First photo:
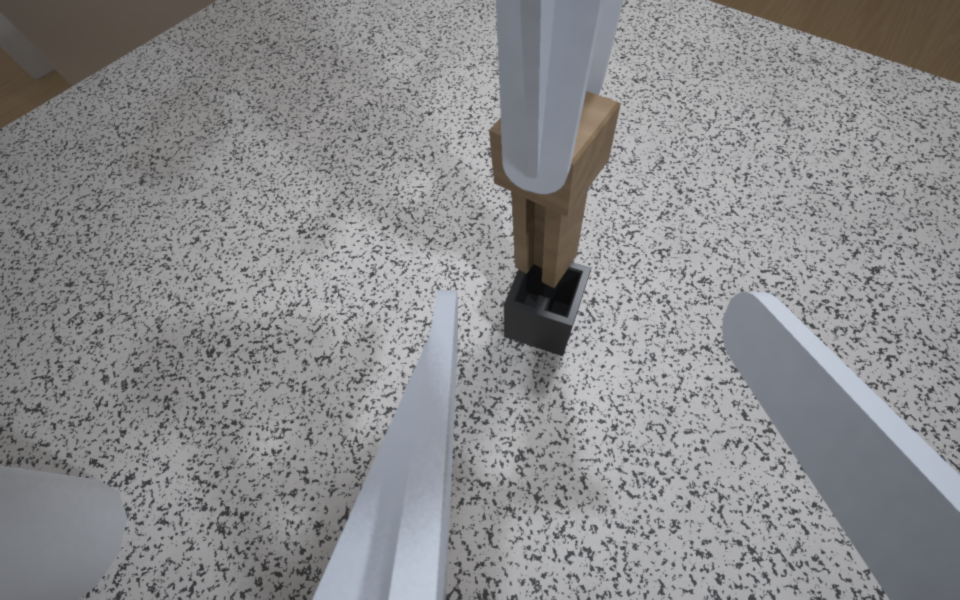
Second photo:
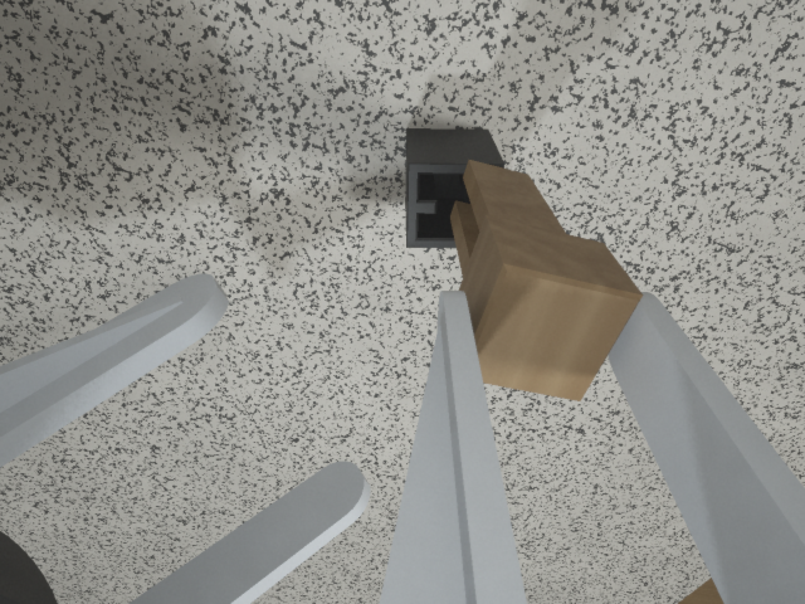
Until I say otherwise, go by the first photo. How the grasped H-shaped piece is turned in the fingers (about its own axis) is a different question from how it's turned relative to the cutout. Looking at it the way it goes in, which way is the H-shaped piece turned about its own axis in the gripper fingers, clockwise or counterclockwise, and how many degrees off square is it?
13.5° clockwise
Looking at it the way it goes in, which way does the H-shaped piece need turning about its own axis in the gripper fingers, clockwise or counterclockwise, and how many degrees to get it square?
13.5° counterclockwise
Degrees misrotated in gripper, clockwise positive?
+13.5°
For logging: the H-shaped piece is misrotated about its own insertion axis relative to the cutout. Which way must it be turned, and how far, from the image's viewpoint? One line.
counterclockwise 13.5 degrees
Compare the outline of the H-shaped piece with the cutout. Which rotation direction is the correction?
Counterclockwise
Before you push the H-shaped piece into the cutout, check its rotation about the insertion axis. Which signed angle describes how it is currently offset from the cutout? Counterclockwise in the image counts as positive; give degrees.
-13.5°
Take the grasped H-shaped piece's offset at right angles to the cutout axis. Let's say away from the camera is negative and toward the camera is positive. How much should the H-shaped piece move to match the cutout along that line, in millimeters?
+13.1 mm
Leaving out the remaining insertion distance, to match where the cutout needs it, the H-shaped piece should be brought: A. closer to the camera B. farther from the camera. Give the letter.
A
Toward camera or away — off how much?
13.1 mm away from the camera.
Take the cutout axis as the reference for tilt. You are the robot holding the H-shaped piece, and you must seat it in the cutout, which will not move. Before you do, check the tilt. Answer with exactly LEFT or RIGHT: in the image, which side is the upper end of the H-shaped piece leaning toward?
LEFT
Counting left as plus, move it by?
-3.0 mm
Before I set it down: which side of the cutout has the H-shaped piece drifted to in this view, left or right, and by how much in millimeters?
Left, 3.0 millimeters
